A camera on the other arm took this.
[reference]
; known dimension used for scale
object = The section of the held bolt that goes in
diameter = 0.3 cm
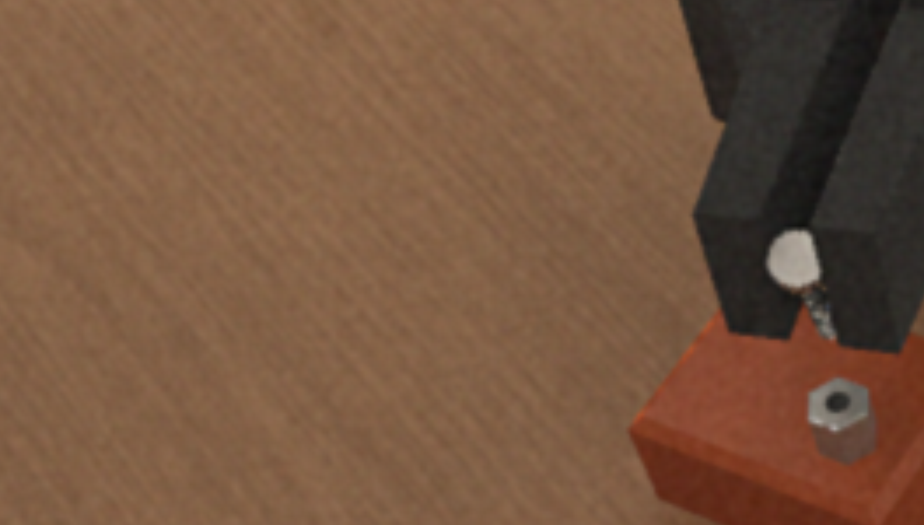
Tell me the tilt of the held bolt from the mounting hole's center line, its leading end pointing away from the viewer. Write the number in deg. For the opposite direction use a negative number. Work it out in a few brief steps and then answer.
Leading end at [828, 329]
20 mm back along its center line: [806, 279]
If it were straight, that would be at [799, 228]
The difference has a component of 43.0 px toward the viewer
At about 5.93 px/mm, that's 43.0 / 5.93 = 7.3 mm
Its rear end leans asin(7.3 / 20) = 21° that way, so its leading end points away from the viewer
=> 21

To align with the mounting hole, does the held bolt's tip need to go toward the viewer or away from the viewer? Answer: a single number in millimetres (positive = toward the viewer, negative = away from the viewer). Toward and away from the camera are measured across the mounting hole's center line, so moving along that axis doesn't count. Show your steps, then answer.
Leading end at [828, 329], mounting hole at [837, 402]
Gap along the axis ≈ 12.1 mm
Pushed straight in, it lands at [844, 384]
Its miss has a component of 15.4 px away from the viewer
Scale that way ≈ 5.62 px/mm
Offset = 15.4 / 5.62 = 2.7 mm
=> 2.7

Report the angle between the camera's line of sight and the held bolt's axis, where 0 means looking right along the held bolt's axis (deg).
20 deg

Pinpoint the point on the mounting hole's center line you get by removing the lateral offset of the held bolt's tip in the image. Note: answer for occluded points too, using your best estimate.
[821, 347]
